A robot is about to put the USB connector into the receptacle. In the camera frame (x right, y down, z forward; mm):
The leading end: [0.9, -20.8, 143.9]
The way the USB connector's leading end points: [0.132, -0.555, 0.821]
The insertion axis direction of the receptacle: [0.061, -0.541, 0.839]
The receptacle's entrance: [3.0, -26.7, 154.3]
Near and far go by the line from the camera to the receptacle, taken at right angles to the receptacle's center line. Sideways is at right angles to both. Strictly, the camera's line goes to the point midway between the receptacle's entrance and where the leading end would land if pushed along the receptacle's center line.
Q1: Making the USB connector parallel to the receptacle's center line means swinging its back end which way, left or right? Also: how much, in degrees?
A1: 4 degrees right
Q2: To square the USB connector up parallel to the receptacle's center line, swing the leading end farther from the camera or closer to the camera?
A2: Farther
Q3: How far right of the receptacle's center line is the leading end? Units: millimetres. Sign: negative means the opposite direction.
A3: -1.4
